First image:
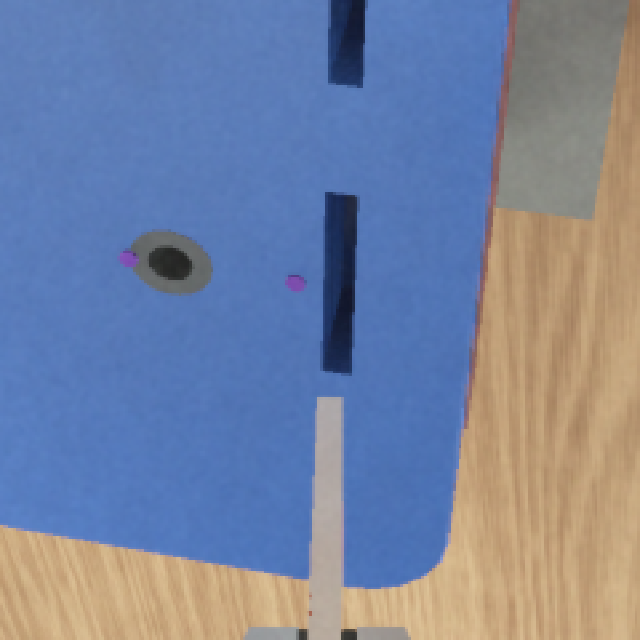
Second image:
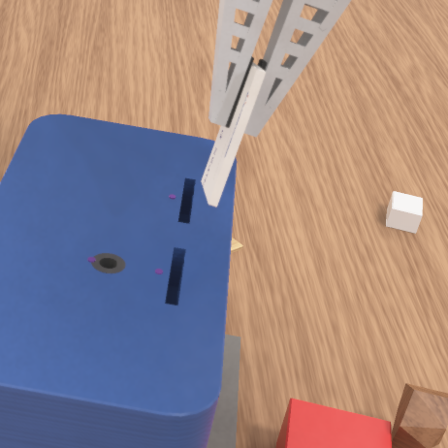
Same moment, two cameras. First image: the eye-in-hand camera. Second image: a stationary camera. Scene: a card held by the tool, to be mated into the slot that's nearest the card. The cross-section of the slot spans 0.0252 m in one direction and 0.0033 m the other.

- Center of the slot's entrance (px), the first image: [339, 287]
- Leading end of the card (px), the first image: [330, 521]
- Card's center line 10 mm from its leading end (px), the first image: [328, 602]
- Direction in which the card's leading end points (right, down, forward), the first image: [0.00, -0.25, 0.97]
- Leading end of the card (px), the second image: [208, 194]
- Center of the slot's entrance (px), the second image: [175, 275]
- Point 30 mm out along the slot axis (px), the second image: [194, 174]
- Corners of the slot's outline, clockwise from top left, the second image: [173, 247], [185, 249], [178, 305], [164, 303]
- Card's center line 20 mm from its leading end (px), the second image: [237, 114]
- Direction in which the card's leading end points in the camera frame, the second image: [-0.31, 0.91, 0.28]
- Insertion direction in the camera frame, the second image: [-0.13, 0.81, 0.58]
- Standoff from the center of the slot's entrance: 2.6 cm
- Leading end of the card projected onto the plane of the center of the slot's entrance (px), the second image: [190, 280]
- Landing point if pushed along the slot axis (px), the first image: [377, 301]
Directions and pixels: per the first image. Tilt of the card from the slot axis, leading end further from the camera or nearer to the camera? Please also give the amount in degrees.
19.7° further
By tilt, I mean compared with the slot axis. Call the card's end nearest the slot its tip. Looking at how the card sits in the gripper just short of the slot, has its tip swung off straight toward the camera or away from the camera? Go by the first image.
Its tip has swung 19.7° away from the camera.
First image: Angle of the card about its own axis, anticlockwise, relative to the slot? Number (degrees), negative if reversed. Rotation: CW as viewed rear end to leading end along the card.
3.1
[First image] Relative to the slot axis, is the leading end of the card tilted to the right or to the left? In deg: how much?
6.5° left
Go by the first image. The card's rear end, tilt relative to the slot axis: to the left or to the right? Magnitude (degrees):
6.5° right
